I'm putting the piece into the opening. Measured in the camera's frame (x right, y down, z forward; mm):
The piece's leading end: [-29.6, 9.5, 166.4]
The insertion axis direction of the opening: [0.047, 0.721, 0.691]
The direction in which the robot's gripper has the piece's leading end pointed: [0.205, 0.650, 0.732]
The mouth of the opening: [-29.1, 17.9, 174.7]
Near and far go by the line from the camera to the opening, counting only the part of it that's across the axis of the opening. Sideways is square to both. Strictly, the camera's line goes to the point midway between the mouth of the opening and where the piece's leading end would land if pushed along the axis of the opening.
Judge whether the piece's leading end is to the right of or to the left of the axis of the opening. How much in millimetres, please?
left, 0.1 mm
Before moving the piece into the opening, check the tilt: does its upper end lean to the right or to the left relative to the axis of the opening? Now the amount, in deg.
left, 10 degrees
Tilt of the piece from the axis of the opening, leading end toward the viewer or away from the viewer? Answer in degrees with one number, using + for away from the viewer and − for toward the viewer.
2
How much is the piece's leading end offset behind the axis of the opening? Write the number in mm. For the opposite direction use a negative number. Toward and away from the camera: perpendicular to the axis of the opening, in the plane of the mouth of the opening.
-0.2
